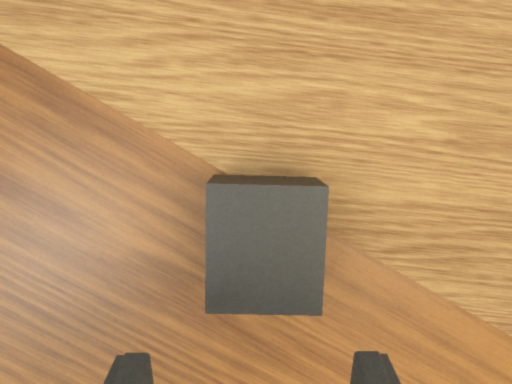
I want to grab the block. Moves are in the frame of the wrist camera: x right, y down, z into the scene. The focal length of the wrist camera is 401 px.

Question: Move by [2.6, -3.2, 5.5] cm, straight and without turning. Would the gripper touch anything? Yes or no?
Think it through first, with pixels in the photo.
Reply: Path of the gripper's tip: [252, 372] to [310, 246]
Height above the table: 6.5 cm to 0.6 cm
After 3.7 cm, a finger hits the block at [205, 311].
Answer: Yes
